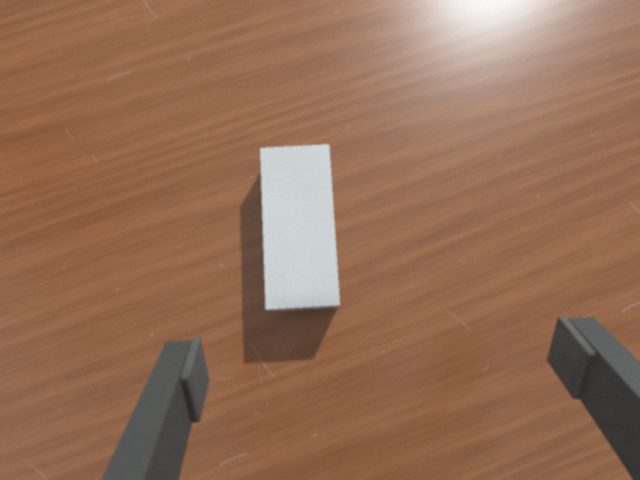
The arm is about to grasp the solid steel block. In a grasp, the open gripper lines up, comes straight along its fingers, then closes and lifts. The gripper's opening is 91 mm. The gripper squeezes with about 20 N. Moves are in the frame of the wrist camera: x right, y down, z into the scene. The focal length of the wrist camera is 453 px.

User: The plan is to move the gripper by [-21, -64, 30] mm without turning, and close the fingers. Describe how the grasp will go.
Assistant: The fingers miss it, and close on air.

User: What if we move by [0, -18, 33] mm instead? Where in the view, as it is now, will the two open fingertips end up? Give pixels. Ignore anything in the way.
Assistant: [230, 278] and [501, 263]

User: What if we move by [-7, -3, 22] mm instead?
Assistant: [201, 329] and [491, 313]
